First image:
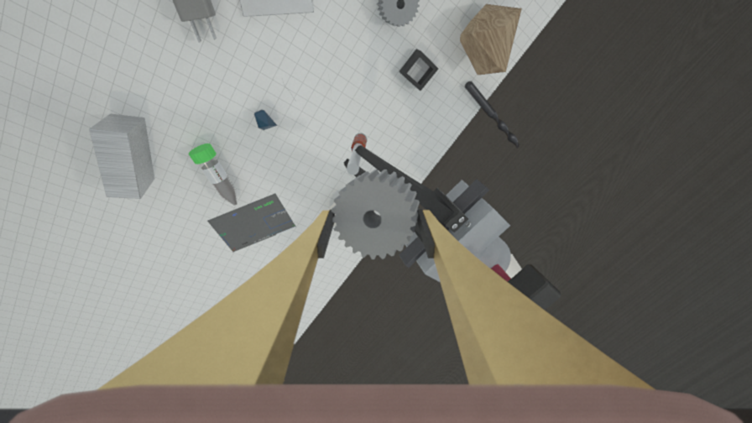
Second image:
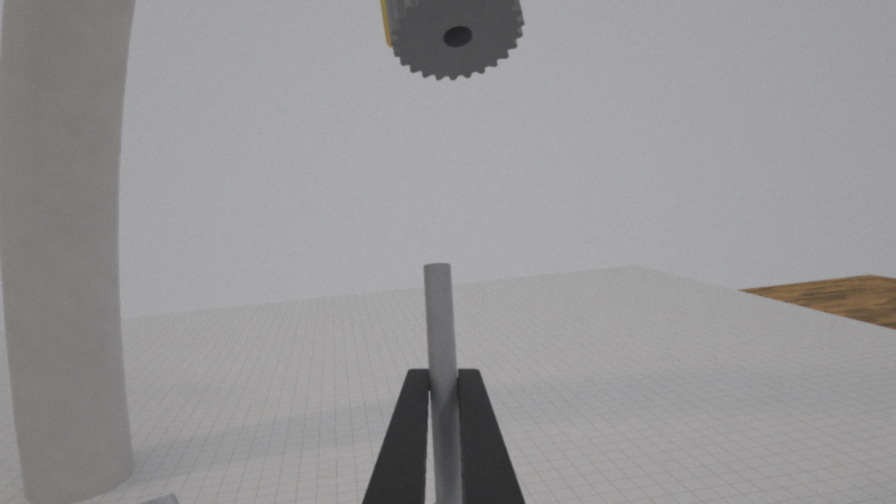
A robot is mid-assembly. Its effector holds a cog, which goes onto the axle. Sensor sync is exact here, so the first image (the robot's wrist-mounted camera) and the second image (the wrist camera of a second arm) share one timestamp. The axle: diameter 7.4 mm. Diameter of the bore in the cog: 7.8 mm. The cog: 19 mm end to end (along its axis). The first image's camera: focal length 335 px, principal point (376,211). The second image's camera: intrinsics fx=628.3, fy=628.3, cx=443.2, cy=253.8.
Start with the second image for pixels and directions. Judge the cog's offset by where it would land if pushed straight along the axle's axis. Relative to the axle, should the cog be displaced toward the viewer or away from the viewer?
Away from the viewer
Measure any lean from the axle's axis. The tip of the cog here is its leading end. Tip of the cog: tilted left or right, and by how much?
Right by 4.8°
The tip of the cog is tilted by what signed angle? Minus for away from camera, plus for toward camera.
+12.0°
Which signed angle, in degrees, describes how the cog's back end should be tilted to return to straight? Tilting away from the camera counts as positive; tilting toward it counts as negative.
-12.0°
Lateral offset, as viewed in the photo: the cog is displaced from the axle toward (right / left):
Right
